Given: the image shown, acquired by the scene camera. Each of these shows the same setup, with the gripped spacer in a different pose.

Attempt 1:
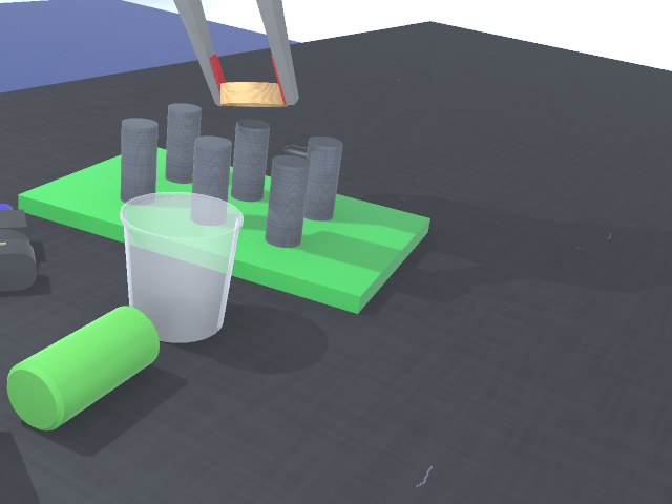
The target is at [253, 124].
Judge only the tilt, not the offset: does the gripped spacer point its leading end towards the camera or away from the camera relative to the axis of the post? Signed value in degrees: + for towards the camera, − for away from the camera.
18

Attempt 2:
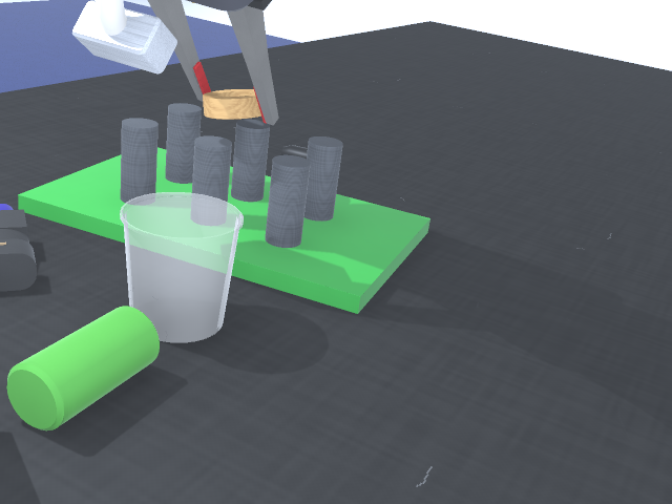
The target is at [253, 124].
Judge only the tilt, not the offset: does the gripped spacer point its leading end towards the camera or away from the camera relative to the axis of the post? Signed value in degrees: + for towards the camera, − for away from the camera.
6

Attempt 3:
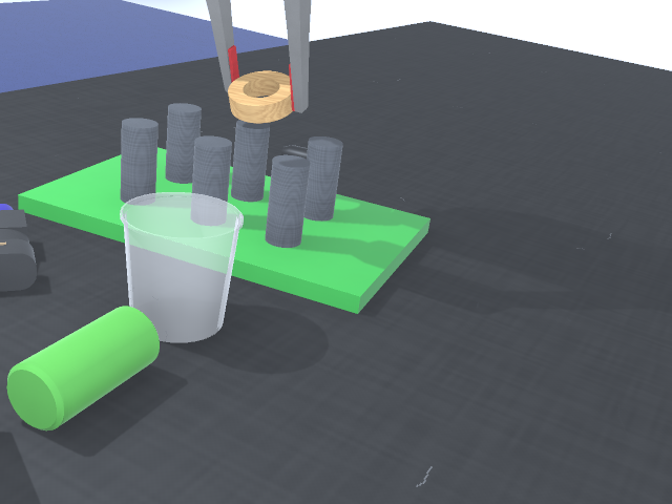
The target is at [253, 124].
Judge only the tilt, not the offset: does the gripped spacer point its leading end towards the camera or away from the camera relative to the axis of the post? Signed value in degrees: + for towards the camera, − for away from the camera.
-17

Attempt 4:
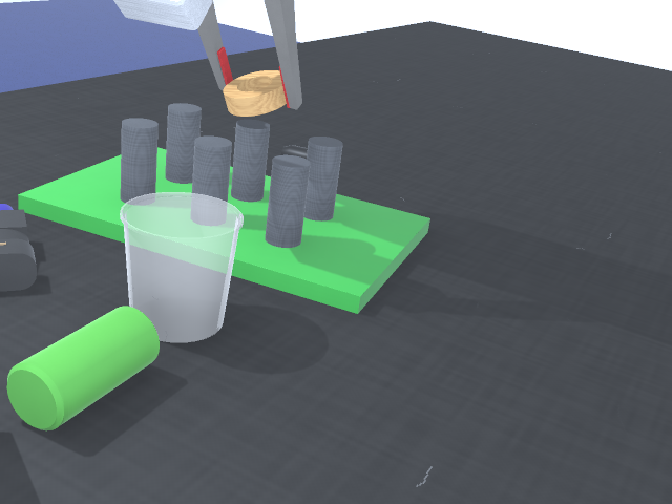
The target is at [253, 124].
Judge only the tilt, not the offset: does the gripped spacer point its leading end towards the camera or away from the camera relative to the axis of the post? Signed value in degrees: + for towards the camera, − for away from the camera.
-9

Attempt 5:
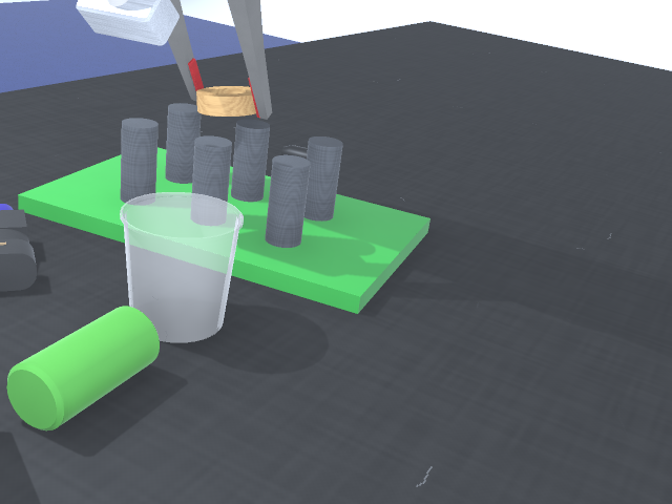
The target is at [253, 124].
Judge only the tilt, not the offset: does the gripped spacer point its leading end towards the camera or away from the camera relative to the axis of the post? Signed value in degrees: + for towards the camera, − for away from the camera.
4

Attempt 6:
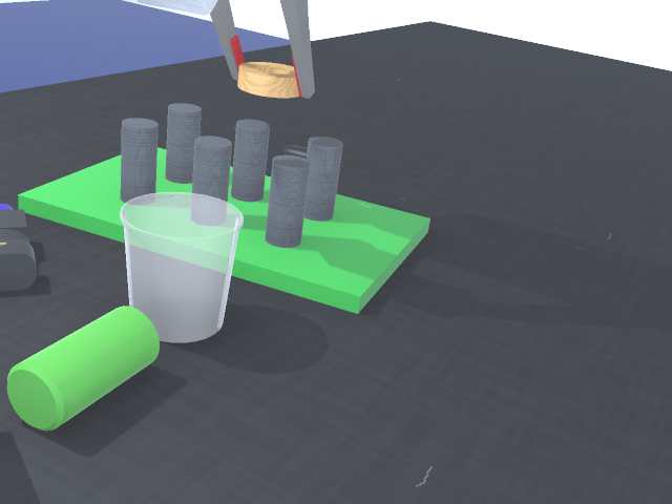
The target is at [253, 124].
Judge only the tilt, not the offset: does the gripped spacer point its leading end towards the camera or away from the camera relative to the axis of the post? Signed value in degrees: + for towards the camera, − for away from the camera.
0

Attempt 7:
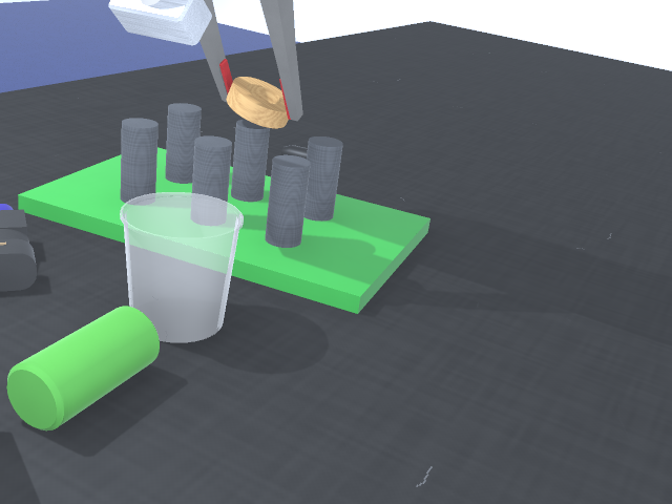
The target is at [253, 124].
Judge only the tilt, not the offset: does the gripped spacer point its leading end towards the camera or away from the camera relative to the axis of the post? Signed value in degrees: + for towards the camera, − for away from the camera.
-9

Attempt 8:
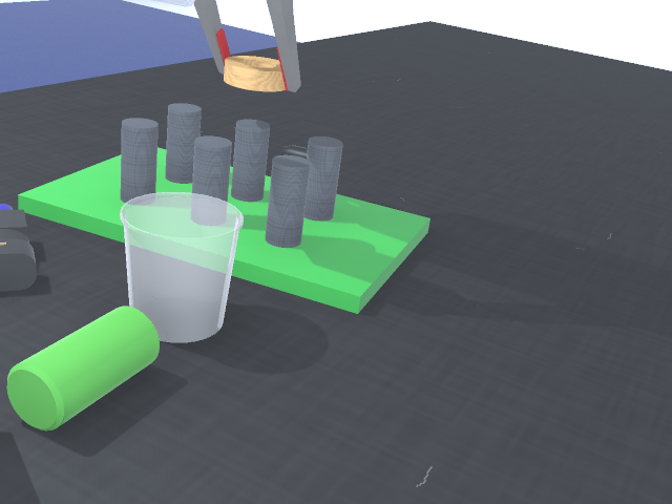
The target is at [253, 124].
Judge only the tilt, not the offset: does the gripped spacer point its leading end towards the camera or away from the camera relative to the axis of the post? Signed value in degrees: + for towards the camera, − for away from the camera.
0
